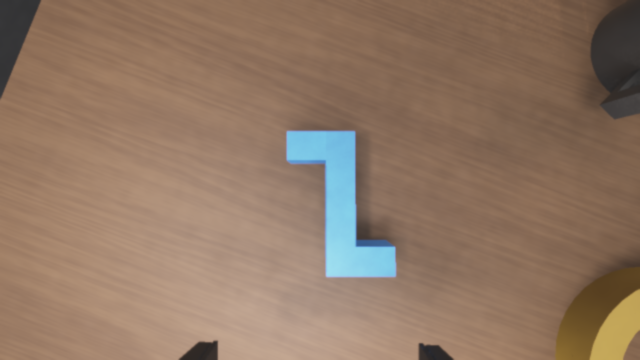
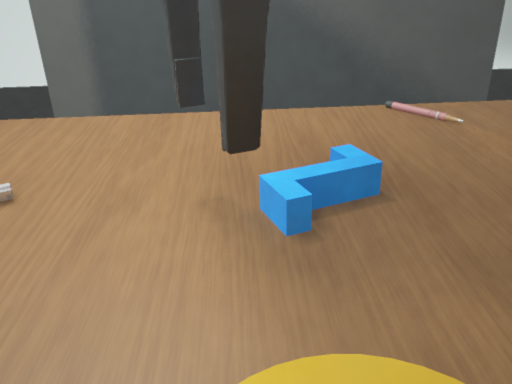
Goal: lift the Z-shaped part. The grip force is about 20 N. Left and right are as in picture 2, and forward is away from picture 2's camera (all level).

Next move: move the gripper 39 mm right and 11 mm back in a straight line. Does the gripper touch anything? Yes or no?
No
